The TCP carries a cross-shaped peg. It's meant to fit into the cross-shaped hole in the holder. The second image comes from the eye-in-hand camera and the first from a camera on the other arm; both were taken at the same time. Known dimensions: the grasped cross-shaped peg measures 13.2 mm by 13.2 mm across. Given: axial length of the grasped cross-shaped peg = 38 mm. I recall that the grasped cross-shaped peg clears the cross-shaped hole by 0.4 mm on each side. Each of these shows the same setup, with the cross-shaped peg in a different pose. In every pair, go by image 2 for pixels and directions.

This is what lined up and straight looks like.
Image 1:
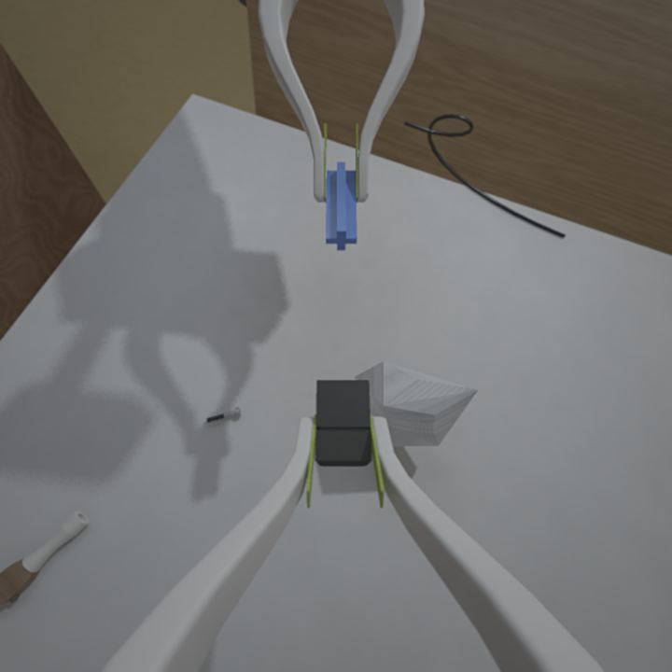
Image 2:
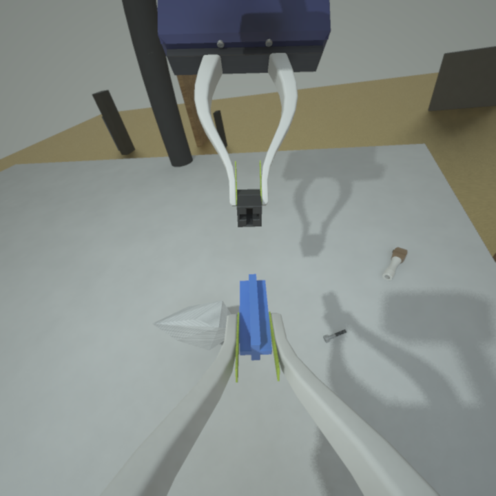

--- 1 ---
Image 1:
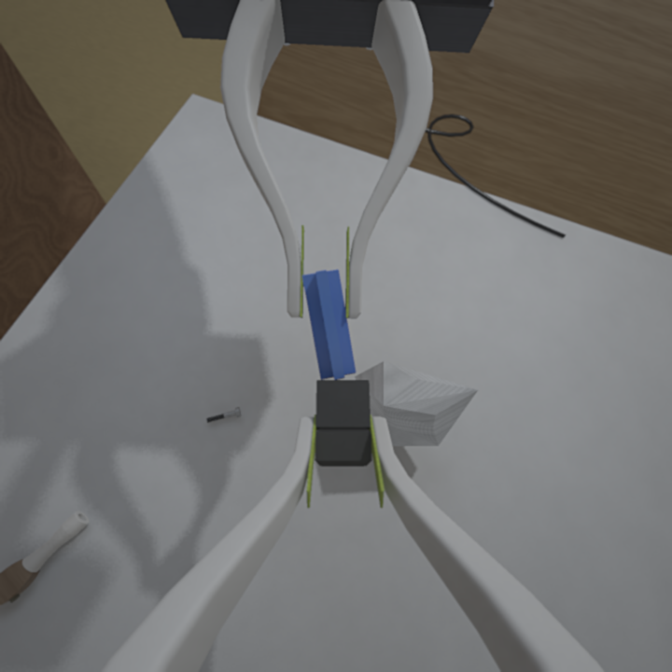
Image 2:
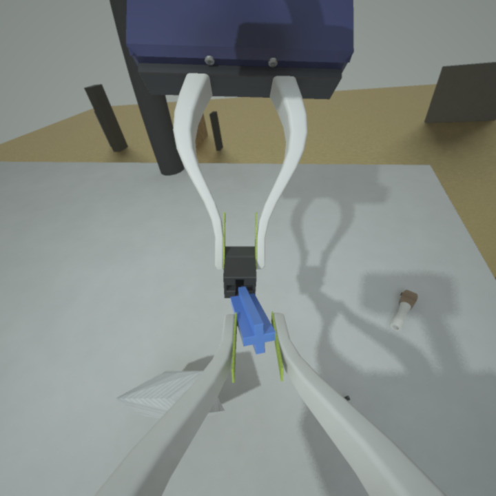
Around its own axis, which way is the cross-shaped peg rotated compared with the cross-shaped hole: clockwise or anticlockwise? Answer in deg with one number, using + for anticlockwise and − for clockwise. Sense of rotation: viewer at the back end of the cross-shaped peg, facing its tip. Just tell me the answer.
+3

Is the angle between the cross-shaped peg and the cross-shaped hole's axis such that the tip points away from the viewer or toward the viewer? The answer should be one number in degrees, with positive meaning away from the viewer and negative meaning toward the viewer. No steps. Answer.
+26

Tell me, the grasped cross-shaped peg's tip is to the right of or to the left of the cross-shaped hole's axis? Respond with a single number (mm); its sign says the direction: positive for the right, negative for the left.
+1.5

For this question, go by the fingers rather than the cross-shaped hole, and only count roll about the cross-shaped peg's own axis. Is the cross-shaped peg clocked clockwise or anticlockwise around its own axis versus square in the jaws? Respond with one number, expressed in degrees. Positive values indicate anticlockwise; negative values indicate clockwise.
+3

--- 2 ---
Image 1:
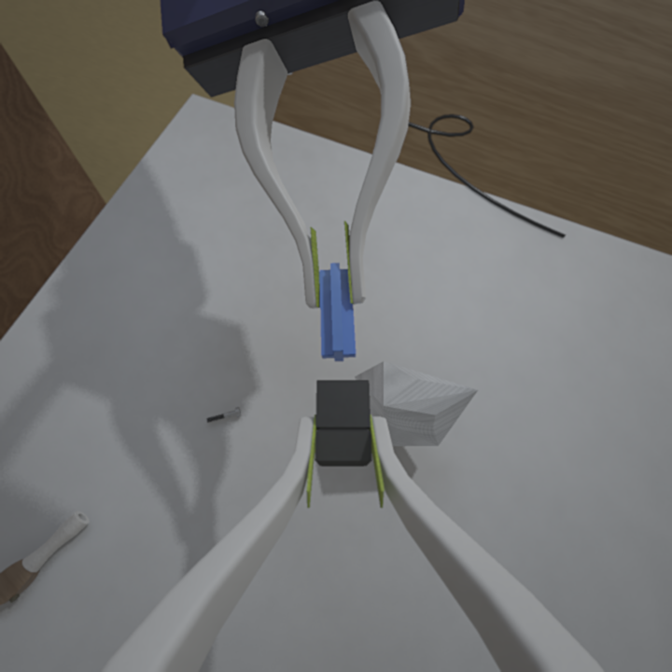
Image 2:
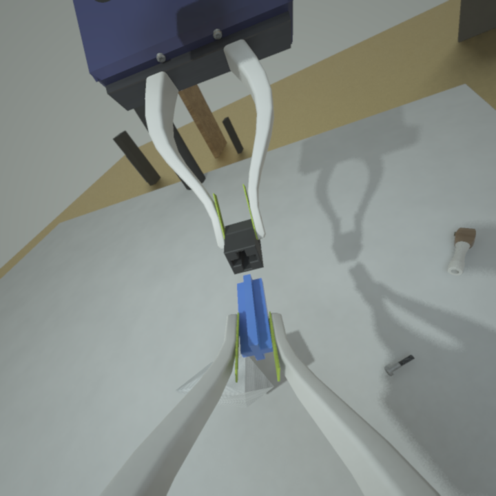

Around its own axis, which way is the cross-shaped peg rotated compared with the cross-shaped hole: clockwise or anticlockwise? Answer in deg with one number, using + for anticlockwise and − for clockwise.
-2

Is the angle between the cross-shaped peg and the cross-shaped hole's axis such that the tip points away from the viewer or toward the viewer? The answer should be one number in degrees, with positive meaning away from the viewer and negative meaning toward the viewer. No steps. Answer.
0

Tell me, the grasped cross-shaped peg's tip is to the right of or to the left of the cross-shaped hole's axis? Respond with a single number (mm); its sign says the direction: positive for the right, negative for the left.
+2.4

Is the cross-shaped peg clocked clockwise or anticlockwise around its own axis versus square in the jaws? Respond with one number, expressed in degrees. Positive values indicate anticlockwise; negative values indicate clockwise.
+14

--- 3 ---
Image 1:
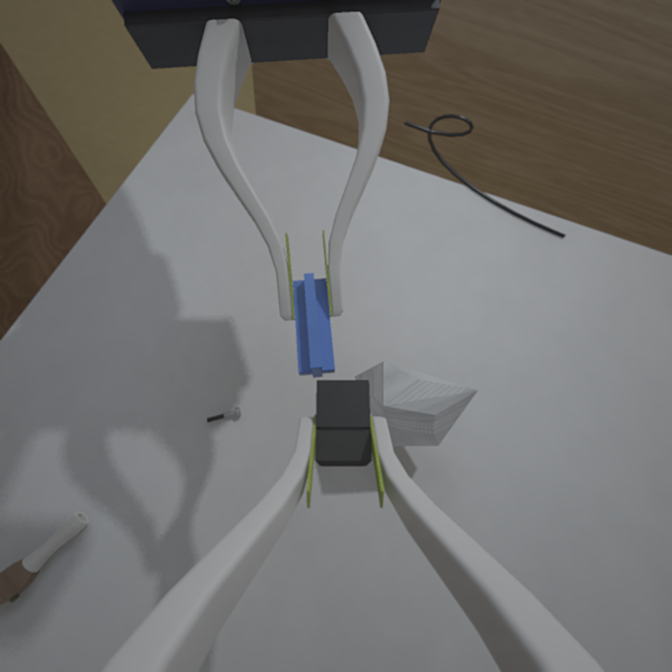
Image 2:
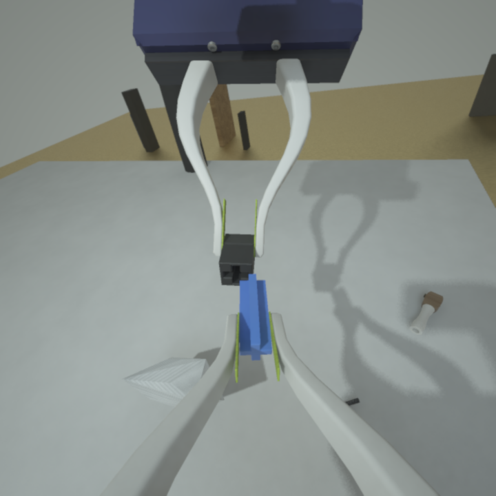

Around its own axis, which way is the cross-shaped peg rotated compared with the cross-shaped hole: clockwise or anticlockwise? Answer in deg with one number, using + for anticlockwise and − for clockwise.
0

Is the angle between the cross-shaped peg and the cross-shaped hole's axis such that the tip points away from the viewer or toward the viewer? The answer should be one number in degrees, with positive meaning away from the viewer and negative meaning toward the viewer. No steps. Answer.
+1

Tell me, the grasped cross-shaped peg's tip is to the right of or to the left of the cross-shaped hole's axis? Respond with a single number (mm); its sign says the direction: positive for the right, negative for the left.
+9.0

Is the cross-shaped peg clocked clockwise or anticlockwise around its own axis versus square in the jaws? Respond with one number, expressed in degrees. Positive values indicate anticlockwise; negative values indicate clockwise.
0

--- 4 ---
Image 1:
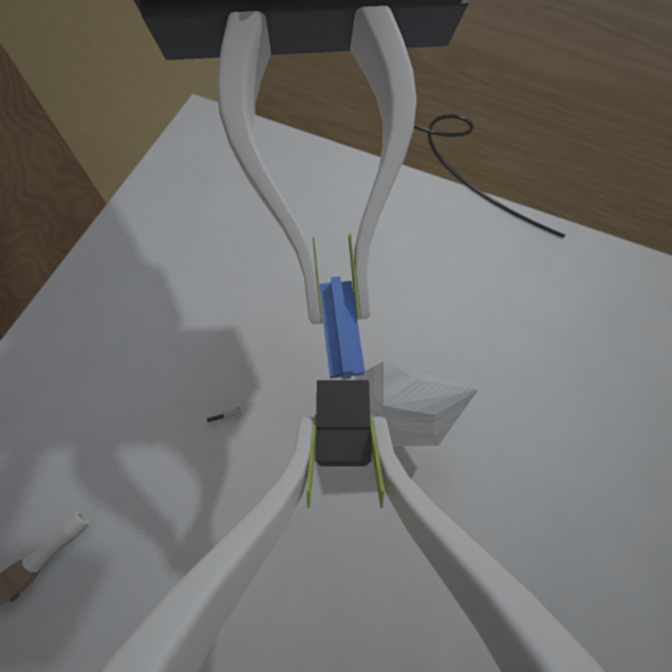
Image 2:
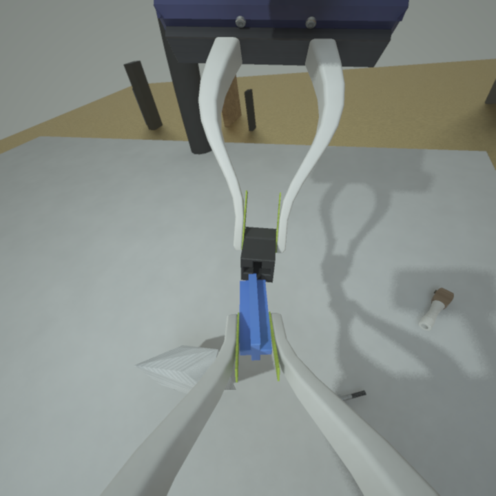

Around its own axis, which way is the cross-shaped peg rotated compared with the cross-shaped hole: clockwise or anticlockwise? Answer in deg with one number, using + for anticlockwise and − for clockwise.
+2

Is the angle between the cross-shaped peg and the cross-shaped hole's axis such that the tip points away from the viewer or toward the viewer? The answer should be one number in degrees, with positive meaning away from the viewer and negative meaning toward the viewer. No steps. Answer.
+4

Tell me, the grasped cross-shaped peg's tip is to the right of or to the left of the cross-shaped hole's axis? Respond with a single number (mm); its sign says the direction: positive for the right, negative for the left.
-1.8

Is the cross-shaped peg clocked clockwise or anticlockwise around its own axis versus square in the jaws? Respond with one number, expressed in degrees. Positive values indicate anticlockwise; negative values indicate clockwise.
0

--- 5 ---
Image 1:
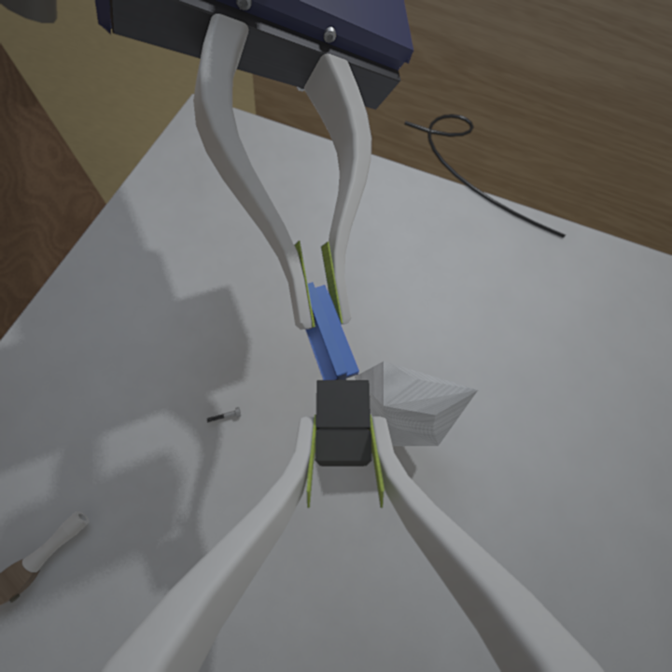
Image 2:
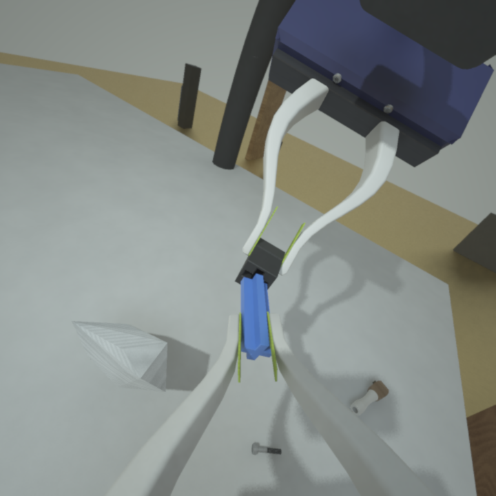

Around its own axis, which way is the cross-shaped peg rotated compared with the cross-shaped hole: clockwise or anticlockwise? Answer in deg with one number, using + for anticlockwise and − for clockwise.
0

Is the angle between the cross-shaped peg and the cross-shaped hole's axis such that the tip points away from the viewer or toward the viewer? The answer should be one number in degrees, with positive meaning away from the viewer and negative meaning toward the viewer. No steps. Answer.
-4

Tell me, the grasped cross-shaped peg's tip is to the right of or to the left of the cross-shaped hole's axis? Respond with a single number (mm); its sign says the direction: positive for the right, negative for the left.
0.0

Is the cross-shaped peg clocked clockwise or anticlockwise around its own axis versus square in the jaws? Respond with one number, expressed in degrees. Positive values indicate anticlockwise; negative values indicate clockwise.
-26
